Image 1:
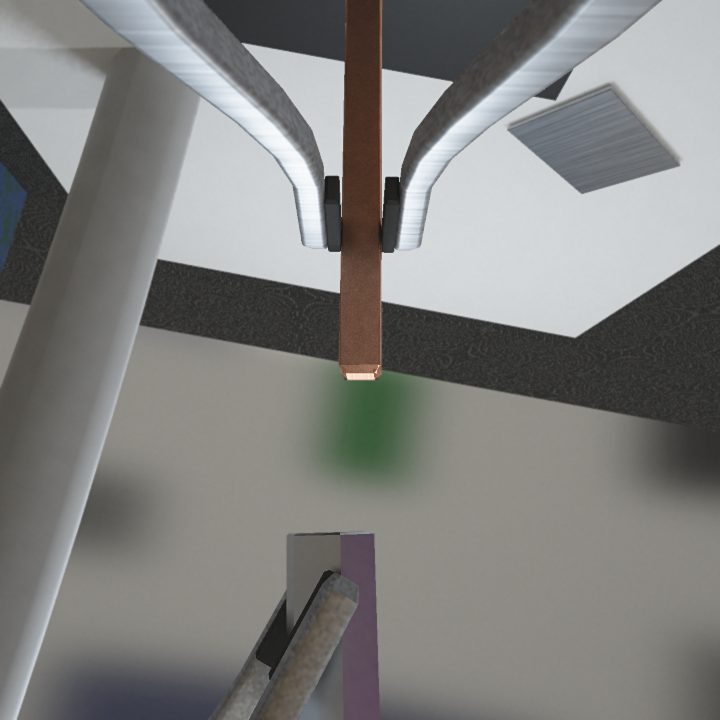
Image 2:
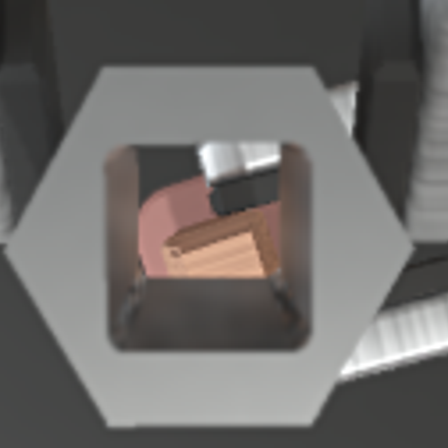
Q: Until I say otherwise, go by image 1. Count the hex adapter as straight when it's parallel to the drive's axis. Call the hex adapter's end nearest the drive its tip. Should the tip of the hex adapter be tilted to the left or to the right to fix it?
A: The tip should be tilted to the right.

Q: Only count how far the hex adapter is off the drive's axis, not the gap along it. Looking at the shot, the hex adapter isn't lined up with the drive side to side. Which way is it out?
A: Left

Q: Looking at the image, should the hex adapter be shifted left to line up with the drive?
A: No
